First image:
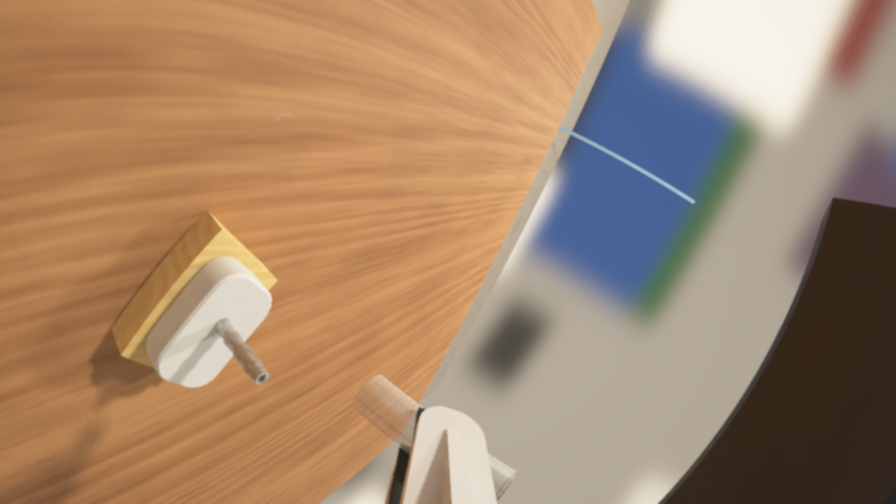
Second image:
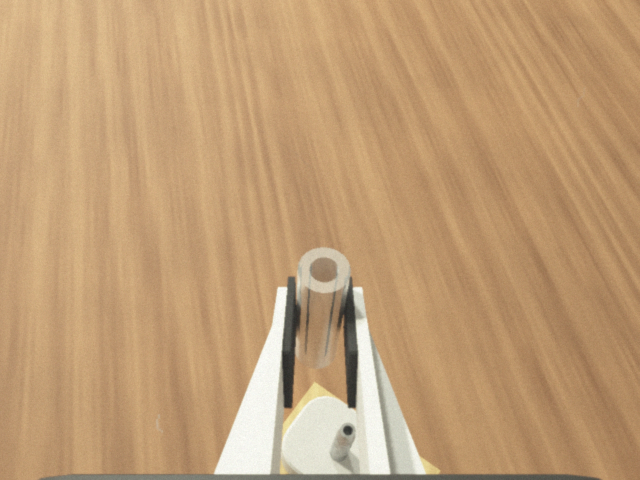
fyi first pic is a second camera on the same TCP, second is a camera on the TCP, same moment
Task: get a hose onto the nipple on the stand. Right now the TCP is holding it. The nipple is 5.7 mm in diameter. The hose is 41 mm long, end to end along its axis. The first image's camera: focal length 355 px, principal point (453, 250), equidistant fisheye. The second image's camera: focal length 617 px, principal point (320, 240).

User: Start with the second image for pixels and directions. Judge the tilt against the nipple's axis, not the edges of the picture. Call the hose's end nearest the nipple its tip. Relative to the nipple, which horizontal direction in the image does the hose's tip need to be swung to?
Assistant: Left
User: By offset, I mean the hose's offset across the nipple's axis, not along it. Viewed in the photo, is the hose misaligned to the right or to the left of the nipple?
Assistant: Left
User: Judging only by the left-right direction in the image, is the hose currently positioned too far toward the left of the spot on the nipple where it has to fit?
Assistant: Yes
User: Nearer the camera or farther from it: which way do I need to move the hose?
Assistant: Nearer the camera.
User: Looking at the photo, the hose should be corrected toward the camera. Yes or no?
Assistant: Yes
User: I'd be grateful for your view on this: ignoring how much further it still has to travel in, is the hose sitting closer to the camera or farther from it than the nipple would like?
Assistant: farther
